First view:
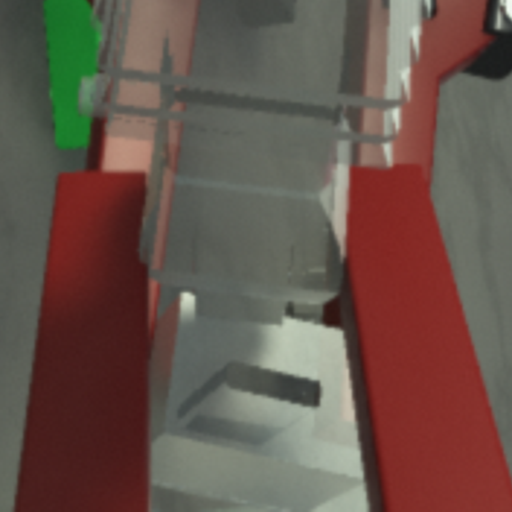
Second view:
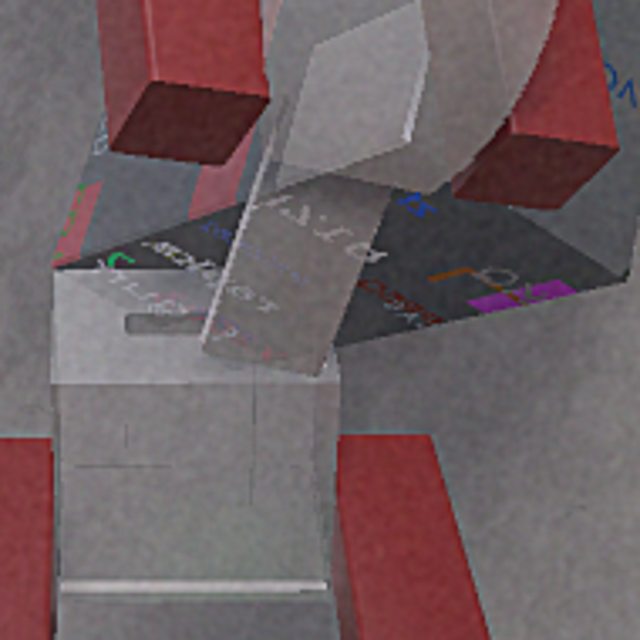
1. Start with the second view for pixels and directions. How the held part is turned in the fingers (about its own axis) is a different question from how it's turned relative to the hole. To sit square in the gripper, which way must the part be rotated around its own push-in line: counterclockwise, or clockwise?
It must be rotated counterclockwise, by 9 degrees.
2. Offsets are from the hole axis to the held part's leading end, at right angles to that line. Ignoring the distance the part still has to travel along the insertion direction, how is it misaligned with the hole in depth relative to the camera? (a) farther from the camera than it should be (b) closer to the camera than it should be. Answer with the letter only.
b
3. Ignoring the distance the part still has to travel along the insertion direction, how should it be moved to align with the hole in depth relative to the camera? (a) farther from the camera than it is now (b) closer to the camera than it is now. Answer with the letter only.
a
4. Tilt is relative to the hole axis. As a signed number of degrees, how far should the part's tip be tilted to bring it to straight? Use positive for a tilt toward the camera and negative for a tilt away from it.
-3°
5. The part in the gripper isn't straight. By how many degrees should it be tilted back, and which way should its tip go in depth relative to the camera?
3°, tip away from the camera
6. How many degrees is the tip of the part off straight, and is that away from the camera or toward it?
3°, toward the camera
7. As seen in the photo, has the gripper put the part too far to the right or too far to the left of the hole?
It has put it too far to the right.
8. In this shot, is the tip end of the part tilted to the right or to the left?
It's tilted to the left.
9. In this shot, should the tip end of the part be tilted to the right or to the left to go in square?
It should be tilted to the right.
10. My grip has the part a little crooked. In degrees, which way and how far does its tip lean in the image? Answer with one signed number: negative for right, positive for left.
16°
